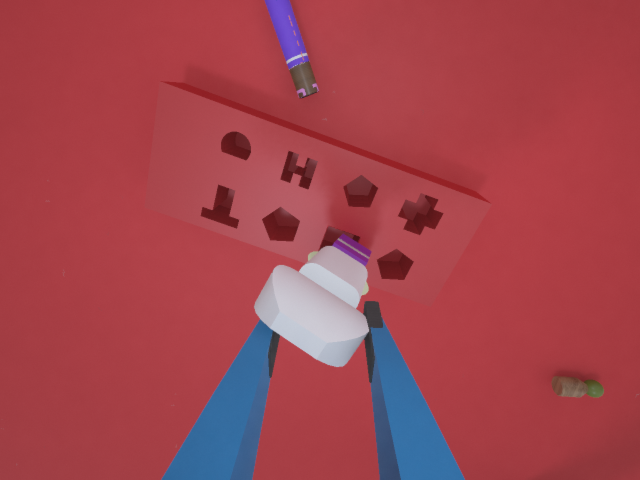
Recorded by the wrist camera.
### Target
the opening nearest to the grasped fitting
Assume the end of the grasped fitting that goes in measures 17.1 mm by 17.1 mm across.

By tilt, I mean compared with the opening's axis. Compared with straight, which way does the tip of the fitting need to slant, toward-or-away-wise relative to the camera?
Toward the camera

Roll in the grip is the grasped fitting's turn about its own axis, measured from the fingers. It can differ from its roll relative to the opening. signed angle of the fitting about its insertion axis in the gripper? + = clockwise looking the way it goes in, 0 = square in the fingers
+28°

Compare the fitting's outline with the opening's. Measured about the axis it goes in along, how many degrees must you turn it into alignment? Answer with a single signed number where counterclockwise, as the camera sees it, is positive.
+9 degrees

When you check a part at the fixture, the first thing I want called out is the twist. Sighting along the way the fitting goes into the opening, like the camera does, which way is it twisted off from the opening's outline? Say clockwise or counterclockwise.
clockwise

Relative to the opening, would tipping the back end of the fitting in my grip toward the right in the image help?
Yes

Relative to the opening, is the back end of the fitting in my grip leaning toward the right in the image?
No

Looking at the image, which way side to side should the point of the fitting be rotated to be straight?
Left

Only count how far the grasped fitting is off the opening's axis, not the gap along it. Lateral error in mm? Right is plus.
6 mm

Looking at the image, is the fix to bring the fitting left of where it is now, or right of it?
The fix is to bring it left.

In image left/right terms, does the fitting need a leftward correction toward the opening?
Yes

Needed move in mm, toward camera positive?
4 mm
